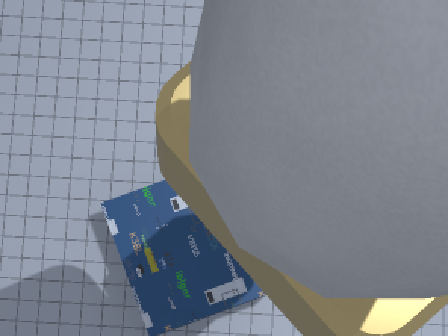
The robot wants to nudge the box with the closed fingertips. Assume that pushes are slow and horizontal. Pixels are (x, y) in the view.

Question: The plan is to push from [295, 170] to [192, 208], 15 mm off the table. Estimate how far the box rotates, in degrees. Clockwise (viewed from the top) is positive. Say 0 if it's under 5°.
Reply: -23
